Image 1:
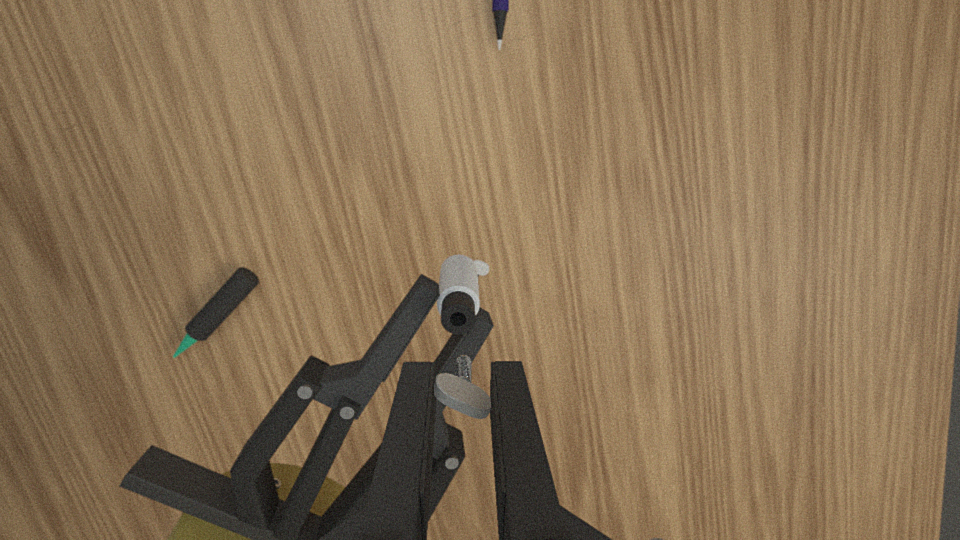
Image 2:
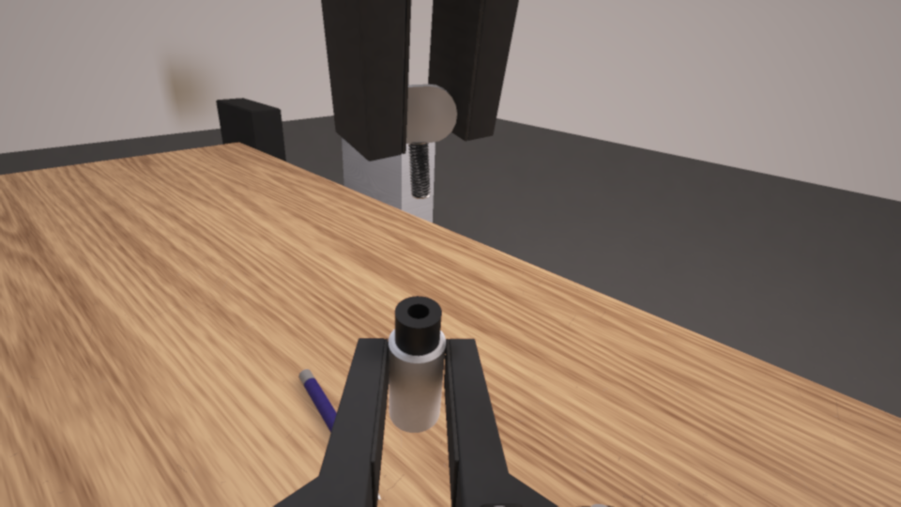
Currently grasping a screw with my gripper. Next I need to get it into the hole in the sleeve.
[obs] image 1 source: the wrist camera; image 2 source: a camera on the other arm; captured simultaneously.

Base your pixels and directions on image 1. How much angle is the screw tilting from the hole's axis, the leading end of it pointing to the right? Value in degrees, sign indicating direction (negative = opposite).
1.1

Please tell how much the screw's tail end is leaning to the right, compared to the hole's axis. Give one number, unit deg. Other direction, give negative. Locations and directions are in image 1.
-1.1

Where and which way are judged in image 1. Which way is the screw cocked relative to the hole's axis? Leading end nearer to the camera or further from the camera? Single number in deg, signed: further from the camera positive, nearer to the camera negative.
6.6

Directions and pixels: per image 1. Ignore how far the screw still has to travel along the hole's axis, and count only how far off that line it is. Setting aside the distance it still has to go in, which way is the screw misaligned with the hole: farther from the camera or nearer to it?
Nearer

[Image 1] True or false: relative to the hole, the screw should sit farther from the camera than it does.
True
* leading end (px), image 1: (463, 361)
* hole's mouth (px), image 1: (458, 319)
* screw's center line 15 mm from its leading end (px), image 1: (462, 392)
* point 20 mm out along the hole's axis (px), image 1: (457, 355)
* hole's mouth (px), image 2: (418, 311)
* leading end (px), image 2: (420, 195)
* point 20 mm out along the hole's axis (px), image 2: (421, 237)
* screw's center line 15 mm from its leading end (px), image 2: (417, 119)
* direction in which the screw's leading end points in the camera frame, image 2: [0.01, 0.86, 0.51]
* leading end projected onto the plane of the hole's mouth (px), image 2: (417, 300)
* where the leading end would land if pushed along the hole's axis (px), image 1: (463, 309)

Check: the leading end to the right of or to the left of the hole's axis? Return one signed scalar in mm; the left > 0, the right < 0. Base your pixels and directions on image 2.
0.4

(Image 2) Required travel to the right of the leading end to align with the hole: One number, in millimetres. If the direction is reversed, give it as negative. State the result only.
0.4
